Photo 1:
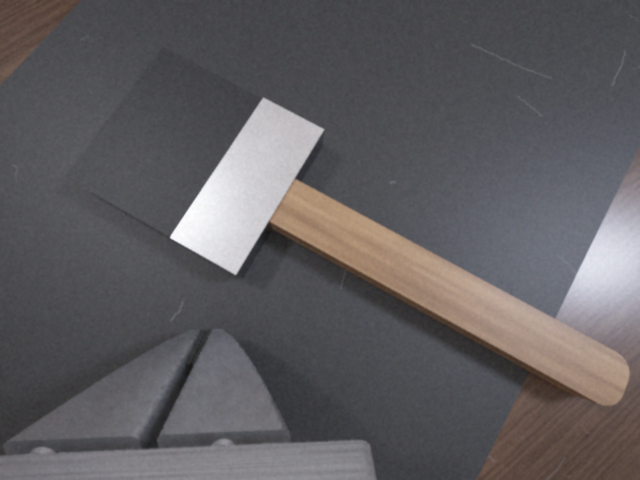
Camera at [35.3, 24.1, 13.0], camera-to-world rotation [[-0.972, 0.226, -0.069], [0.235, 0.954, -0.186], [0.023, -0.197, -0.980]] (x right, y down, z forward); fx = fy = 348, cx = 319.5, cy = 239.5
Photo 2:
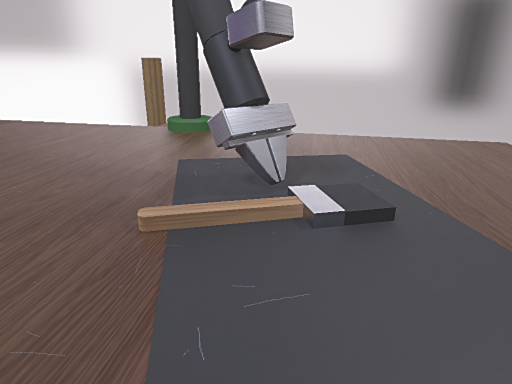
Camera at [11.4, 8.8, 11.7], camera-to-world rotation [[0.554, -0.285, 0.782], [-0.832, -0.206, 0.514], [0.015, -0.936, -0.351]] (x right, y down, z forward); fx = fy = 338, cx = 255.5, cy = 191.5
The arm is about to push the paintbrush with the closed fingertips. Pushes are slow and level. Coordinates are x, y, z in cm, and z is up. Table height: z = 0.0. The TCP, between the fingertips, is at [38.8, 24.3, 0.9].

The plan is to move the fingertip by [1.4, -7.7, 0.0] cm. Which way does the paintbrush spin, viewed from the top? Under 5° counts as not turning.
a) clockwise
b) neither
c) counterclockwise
a

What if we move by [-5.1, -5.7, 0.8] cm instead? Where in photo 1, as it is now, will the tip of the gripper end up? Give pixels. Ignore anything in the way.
[318, 143]

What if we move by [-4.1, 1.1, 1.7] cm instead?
[341, 350]

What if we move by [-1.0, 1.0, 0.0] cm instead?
[243, 362]
